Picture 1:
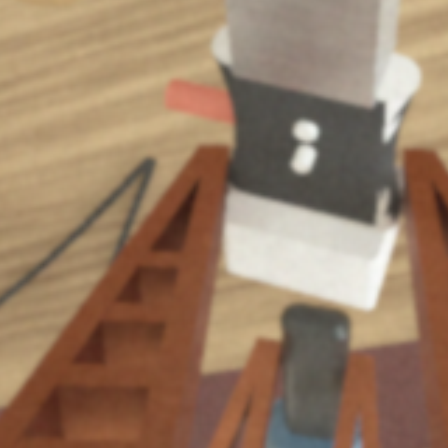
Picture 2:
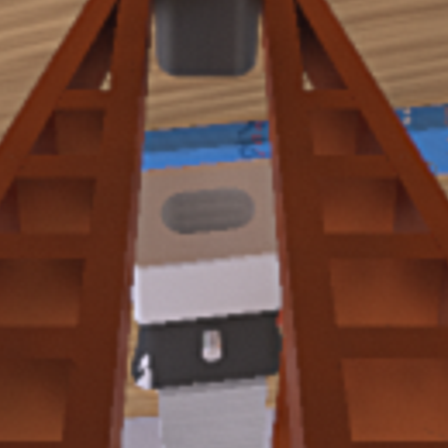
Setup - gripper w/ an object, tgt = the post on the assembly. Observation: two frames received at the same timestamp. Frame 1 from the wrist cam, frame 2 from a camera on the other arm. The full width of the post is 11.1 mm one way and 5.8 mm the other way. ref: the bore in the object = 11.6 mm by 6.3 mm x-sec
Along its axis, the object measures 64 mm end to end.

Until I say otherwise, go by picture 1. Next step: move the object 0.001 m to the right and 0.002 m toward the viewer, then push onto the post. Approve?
Not yet. That move goes the wrong way. Roll the object 6.8° anticlockwise, as seen from its tail end. Shift the object 0.001 m to the right and 0.002 m away from the viewer. Then slide it straight on.
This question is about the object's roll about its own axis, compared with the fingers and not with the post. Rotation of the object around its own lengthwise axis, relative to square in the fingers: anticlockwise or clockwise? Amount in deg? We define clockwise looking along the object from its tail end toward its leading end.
clockwise, 16.1°
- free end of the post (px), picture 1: [316, 316]
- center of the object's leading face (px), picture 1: [313, 246]
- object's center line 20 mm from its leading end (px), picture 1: [314, 153]
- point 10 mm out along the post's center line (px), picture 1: [316, 283]
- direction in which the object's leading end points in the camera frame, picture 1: [0.00, 0.61, 0.80]
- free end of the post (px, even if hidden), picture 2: [206, 66]
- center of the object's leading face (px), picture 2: [208, 210]
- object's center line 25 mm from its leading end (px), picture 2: [209, 320]
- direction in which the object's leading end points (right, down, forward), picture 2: [-0.01, -0.73, -0.68]
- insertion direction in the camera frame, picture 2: [0.00, -0.73, -0.68]
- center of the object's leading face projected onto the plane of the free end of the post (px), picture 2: [208, 82]
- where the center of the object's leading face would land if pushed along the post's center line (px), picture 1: [312, 330]
